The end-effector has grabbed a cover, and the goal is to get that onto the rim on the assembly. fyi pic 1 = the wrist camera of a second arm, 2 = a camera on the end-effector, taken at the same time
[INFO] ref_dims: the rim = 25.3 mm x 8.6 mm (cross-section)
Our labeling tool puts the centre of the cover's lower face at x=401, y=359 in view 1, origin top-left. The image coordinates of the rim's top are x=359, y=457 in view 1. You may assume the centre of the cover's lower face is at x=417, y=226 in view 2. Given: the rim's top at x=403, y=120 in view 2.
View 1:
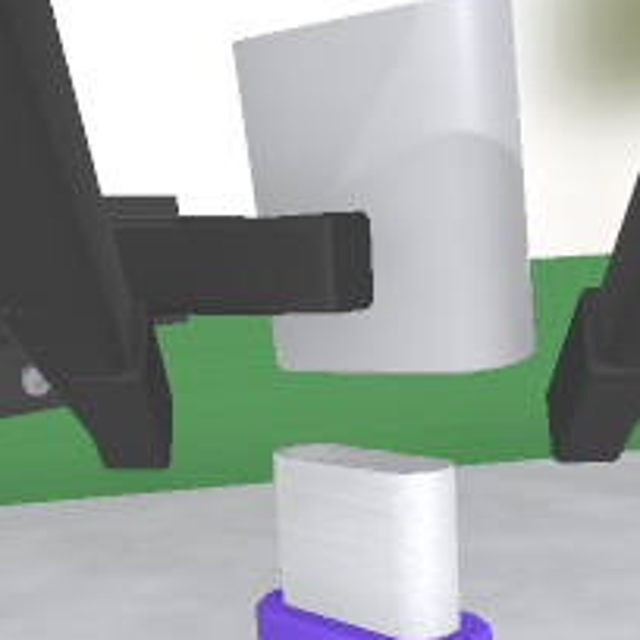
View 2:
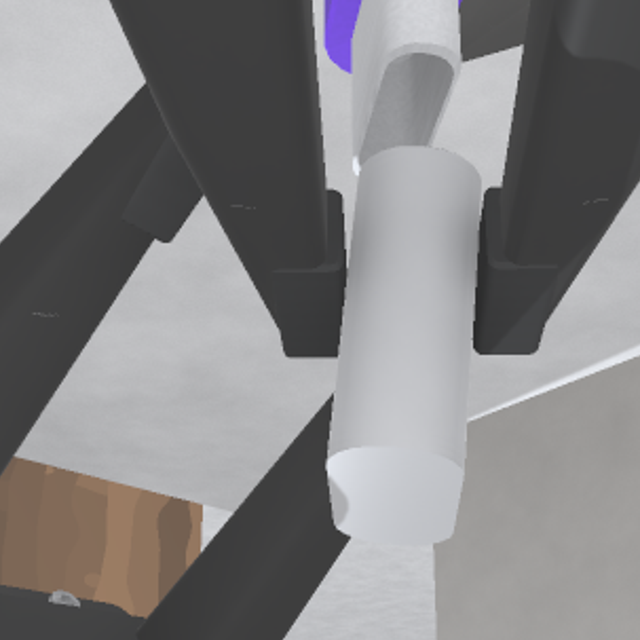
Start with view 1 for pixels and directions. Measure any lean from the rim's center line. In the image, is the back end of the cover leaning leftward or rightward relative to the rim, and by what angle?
Leftward, 4°
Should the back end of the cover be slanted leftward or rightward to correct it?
It should be slanted rightward.
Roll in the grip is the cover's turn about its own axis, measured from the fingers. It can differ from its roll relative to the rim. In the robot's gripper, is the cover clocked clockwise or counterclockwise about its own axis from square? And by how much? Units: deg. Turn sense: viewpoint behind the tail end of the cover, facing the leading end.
0 deg
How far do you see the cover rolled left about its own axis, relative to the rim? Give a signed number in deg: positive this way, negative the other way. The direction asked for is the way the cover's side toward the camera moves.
-12
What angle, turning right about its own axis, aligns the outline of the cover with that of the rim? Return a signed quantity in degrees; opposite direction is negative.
-12
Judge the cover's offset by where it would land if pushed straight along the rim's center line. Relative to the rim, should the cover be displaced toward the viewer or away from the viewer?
Away from the viewer
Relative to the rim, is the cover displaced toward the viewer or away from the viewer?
Toward the viewer
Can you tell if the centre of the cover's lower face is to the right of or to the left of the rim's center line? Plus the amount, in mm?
5 mm right
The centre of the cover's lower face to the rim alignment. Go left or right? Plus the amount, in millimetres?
5 mm left
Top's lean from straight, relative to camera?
4° toward the camera.
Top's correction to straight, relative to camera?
4° away from the camera.
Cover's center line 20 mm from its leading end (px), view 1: x=380, y=164
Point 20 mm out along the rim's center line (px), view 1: x=350, y=273
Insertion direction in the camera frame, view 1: [0.06, 0.96, 0.27]
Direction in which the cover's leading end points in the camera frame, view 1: [0.13, 0.93, 0.34]
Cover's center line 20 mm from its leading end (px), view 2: x=404, y=384
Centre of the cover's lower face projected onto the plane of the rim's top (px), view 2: x=415, y=147
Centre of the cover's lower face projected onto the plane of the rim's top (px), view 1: x=405, y=458
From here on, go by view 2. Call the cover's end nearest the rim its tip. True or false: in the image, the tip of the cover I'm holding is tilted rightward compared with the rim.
True
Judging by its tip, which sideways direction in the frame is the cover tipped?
Right
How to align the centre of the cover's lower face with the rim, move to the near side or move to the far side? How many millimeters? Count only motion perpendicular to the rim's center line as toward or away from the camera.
5 mm to the near side
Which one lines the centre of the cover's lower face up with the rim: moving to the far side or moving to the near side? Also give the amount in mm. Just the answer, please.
5 mm to the near side
